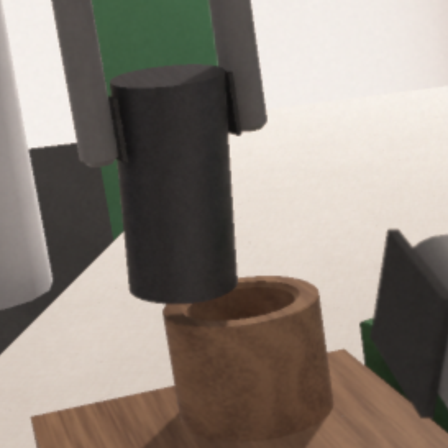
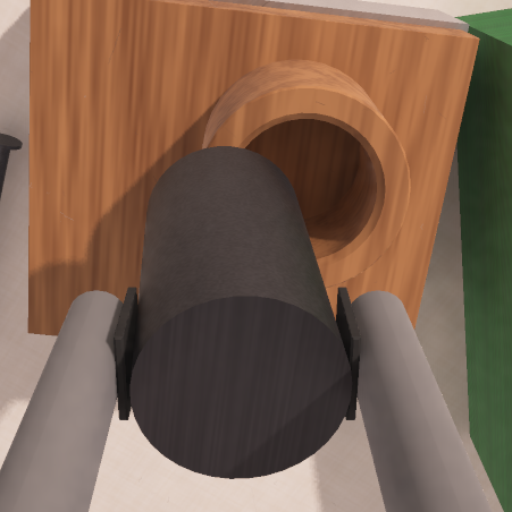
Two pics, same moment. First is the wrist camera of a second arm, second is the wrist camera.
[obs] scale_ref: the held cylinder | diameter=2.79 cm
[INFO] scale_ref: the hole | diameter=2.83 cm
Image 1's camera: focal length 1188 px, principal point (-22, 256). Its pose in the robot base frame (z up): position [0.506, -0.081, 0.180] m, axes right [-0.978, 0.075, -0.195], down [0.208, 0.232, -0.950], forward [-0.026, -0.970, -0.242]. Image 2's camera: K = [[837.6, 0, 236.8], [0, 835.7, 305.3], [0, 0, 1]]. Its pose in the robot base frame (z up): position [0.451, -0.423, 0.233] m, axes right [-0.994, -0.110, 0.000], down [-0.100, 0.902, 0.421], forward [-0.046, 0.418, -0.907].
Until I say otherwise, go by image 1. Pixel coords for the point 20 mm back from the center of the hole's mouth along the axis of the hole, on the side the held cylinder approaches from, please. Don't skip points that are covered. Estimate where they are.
(228, 227)

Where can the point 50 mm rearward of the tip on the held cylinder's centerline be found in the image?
(168, 94)

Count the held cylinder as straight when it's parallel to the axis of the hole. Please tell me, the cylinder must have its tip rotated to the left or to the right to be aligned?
To the right.

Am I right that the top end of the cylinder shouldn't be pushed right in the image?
Yes

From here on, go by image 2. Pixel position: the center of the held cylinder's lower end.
(223, 219)

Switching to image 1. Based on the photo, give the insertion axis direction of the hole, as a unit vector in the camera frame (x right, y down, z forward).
[0.20, 0.95, 0.24]

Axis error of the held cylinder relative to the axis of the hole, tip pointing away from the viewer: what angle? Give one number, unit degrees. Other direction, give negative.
3

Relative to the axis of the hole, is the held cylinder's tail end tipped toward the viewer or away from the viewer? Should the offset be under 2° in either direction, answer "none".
Toward

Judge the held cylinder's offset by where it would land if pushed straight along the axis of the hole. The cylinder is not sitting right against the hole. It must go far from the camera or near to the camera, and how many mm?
Far from the camera, by 6.9 mm.

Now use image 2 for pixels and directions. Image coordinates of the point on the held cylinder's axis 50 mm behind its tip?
(239, 372)

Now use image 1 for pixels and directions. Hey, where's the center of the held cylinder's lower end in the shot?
(183, 284)

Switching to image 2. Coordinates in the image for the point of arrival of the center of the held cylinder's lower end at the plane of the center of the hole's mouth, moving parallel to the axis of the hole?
(223, 205)

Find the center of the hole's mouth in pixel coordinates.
(303, 194)

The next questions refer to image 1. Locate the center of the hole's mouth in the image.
(239, 300)

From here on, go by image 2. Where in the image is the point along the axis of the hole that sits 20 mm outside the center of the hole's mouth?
(312, 230)

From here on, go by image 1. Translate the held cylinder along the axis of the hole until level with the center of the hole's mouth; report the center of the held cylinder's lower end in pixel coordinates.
(188, 315)
